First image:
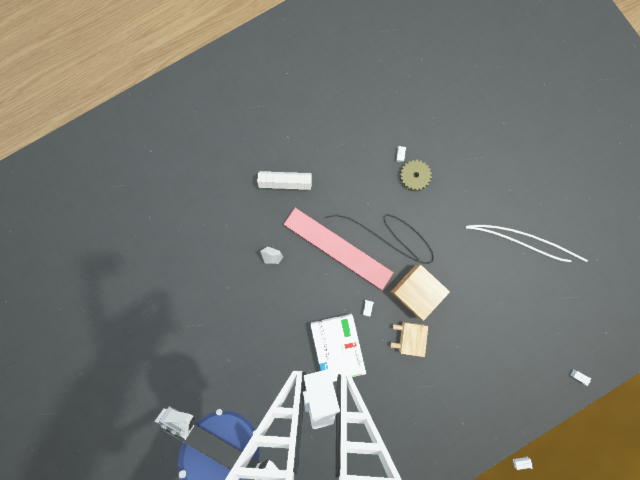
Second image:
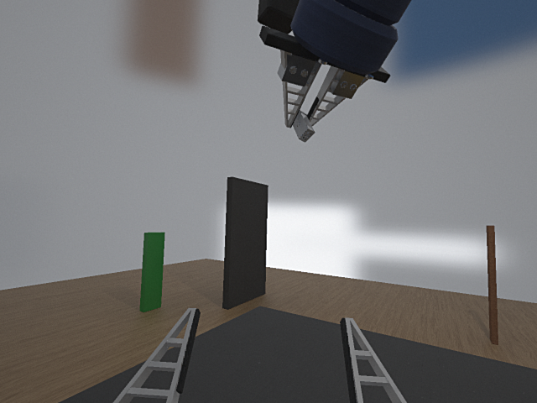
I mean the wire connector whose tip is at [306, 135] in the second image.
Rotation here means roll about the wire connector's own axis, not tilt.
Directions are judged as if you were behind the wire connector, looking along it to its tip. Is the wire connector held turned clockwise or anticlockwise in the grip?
Anticlockwise
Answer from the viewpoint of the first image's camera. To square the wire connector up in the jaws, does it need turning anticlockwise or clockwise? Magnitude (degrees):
Clockwise, 17°
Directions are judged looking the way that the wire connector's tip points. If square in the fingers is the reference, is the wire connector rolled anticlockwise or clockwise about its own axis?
Anticlockwise
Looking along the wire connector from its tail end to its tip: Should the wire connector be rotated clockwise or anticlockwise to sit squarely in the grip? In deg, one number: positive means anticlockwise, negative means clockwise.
-17
